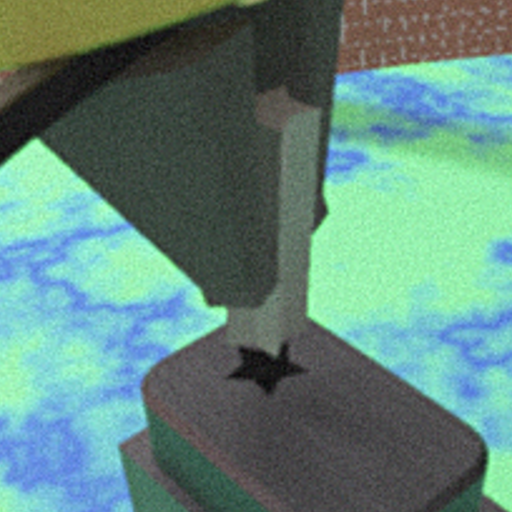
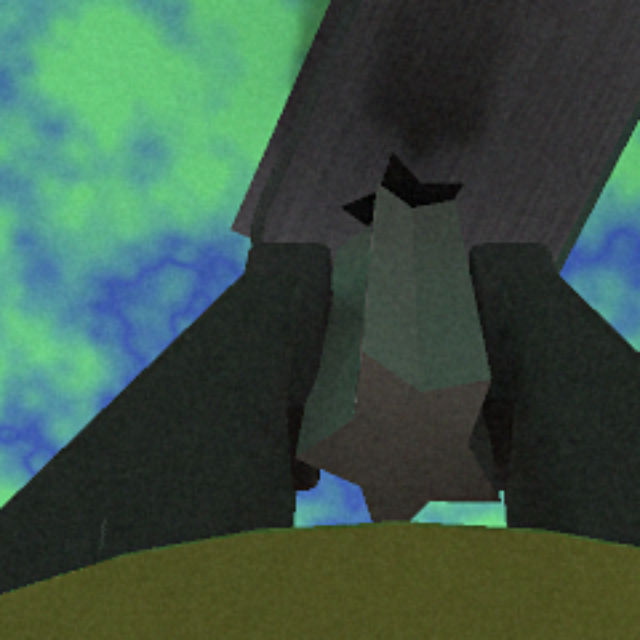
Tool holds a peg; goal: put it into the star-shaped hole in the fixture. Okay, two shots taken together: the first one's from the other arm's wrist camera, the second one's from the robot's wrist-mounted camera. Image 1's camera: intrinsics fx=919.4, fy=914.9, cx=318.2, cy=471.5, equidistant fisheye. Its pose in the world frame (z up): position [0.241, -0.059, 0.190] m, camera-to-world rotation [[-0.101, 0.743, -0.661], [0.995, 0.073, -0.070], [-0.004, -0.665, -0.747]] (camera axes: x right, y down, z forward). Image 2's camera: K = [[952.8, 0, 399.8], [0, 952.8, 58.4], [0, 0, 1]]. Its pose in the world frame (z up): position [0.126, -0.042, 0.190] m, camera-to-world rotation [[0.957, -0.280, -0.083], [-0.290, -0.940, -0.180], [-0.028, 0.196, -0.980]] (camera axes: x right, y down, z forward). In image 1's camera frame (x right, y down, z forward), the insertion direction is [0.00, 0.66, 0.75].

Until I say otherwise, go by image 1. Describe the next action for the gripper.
Swing the peg's tail end 3° left and 3° away from the camera, pivoting on its tip. Turn it 11° clockwise, as seen from its tail end. Then guide it straight in.
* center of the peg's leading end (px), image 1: (263, 328)
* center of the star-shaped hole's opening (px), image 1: (265, 366)
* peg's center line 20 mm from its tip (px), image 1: (264, 242)
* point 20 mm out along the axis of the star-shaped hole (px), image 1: (261, 282)
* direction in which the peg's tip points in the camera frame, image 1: [-0.05, 0.62, 0.78]
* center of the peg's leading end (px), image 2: (403, 242)
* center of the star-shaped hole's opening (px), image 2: (405, 214)
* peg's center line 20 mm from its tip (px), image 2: (404, 307)
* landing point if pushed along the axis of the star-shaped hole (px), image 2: (405, 214)
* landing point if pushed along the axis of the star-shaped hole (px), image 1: (265, 366)
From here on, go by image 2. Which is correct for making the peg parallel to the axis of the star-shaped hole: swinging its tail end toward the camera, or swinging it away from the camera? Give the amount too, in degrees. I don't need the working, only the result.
4° away
